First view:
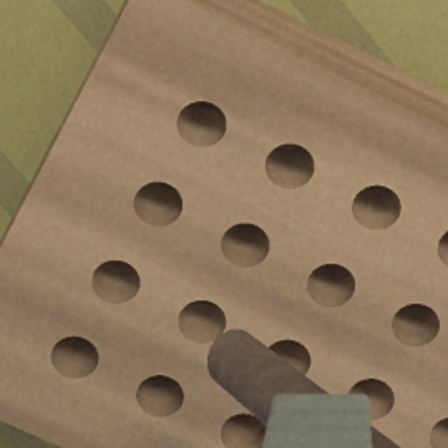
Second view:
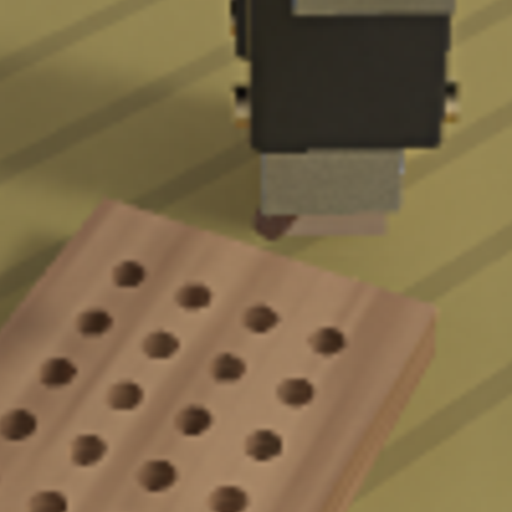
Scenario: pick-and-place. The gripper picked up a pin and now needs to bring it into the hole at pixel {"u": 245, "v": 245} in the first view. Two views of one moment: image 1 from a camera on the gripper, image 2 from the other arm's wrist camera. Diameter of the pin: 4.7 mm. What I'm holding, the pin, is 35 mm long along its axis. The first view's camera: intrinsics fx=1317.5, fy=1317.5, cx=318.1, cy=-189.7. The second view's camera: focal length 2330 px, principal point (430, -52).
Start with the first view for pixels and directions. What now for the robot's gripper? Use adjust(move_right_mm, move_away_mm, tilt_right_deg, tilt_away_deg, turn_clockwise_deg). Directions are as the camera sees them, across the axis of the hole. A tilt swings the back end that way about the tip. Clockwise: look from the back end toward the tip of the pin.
adjust(0.4, 5.6, -26, 18, 0)
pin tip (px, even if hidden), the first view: (229, 355)
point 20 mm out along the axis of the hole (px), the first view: (233, 363)
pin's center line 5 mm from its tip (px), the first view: (254, 375)
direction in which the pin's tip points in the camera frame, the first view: [-0.47, 0.03, 0.88]
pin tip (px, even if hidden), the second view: (269, 224)
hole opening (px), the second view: (226, 368)
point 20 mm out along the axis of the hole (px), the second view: (226, 262)
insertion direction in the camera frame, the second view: [-0.05, 0.80, 0.60]
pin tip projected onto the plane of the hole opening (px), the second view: (268, 367)
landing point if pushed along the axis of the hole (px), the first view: (246, 197)
